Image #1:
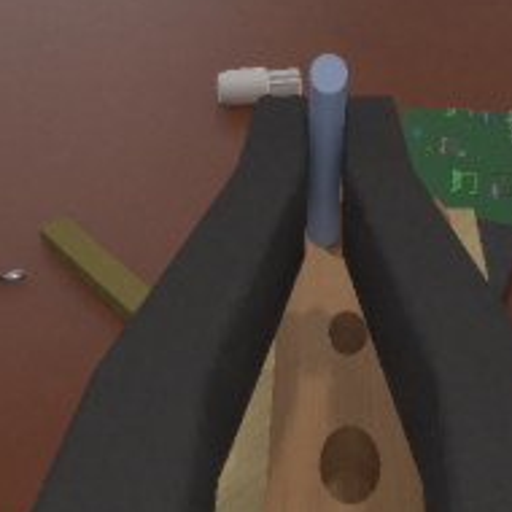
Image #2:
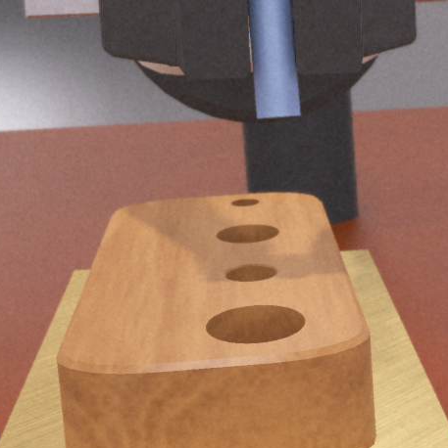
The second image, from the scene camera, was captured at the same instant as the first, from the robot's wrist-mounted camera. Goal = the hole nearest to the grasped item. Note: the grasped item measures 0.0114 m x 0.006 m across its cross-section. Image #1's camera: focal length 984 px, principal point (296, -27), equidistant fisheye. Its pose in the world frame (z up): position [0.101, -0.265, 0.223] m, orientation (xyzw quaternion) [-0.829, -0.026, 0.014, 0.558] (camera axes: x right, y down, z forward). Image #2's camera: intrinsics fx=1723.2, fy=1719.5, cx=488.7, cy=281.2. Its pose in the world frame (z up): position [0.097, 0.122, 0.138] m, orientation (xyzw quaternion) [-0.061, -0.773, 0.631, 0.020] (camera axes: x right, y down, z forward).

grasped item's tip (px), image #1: (322, 226)
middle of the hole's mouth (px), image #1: (347, 331)
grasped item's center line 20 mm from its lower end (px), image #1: (325, 142)
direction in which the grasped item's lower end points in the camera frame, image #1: [-0.02, 0.88, 0.48]
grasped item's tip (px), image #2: (278, 116)
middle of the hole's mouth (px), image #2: (251, 272)
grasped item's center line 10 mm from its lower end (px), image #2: (272, 44)
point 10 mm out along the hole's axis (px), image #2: (246, 203)
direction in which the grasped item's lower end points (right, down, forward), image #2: [0.08, 0.99, 0.09]
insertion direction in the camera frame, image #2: [0.05, 0.98, 0.20]
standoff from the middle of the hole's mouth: 23 mm
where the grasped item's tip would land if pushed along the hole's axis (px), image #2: (290, 275)
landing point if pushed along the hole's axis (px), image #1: (319, 316)

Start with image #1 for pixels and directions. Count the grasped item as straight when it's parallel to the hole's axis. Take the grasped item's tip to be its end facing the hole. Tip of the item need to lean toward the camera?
Yes

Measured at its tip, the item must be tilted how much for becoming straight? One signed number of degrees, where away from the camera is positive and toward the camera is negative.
-7°

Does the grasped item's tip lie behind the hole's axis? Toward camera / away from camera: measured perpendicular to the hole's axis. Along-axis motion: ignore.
yes

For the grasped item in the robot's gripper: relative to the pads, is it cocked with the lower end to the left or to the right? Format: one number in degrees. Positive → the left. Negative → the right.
1

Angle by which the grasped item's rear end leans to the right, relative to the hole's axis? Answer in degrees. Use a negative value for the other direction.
1

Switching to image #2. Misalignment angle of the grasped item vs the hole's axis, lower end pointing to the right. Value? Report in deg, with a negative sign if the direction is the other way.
1

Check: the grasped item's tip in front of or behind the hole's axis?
in front

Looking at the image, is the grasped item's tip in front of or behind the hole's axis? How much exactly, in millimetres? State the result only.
in front, 4 mm
